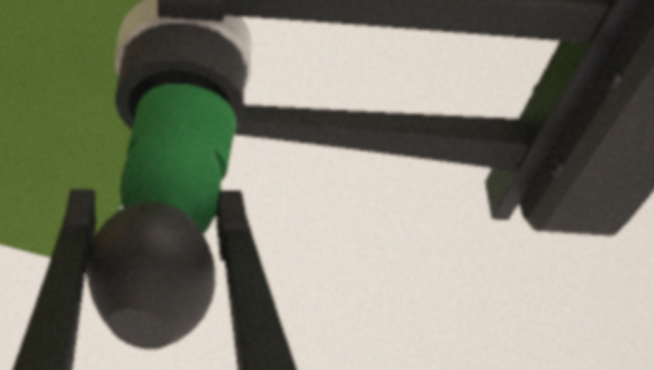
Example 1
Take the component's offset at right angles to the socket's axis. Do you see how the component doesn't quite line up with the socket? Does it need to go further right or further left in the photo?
It needs to go further left.
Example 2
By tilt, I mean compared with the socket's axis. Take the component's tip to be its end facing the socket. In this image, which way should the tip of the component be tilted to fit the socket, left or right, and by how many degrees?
Left, 6 degrees
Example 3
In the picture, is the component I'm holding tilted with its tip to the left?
No
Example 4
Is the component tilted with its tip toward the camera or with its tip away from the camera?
It's tilted 8° with its tip toward the camera.
